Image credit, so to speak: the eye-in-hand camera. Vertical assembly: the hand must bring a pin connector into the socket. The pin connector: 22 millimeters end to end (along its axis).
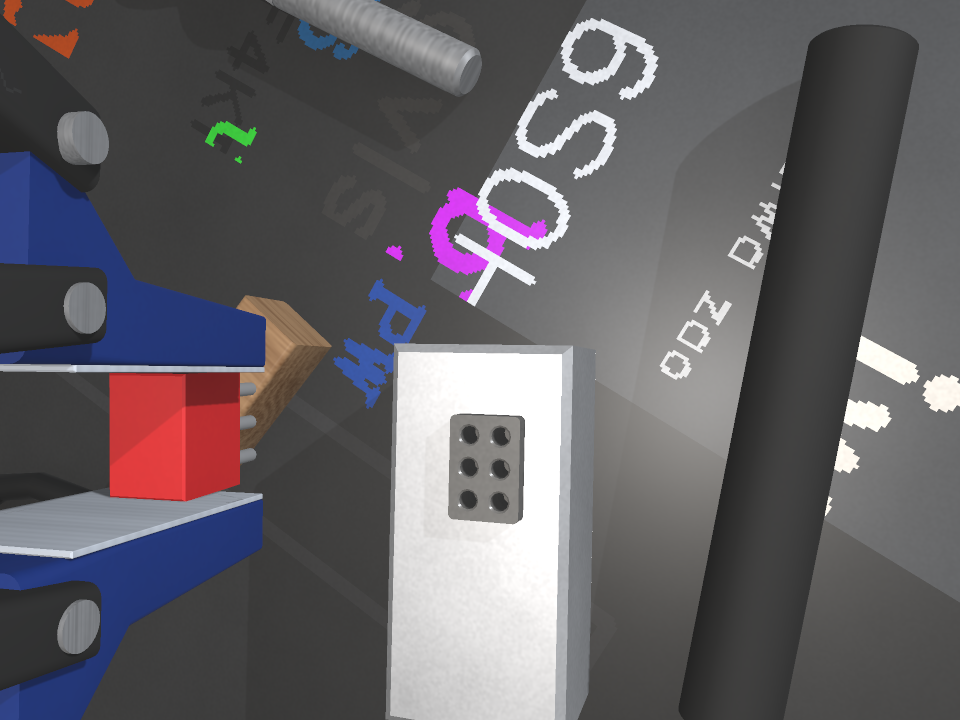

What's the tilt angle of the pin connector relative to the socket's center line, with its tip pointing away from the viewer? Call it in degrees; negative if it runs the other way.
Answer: +3.7
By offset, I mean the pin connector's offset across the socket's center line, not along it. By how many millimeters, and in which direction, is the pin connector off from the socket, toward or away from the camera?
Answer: 34.4 mm away from the camera
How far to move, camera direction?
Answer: 34.4 mm toward the camera.
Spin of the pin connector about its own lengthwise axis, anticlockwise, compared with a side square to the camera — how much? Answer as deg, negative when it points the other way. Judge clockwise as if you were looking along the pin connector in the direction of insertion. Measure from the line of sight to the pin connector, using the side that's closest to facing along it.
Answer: -10.3
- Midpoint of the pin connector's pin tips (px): (235, 421)
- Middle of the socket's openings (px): (483, 468)
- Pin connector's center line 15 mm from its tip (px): (176, 431)
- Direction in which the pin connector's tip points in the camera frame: [0.23, -0.02, 0.97]
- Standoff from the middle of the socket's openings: 11.7 mm
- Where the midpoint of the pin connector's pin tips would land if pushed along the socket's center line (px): (277, 417)
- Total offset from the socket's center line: 37.4 mm
